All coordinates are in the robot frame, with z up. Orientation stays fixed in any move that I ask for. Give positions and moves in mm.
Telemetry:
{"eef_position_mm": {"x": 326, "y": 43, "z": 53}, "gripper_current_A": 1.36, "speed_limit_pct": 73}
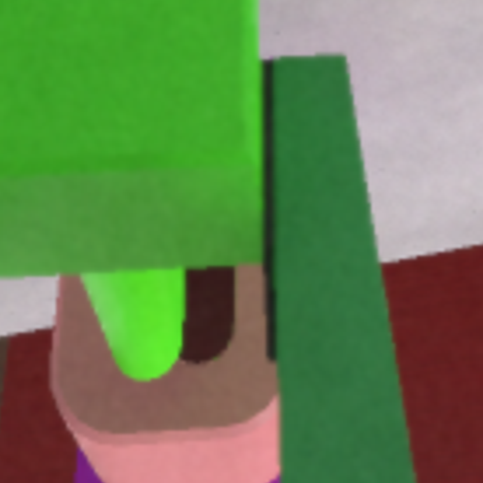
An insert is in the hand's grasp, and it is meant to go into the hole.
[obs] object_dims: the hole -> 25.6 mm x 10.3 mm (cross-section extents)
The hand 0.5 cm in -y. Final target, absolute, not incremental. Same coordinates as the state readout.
{"x": 326, "y": 38, "z": 53}

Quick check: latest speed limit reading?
73%
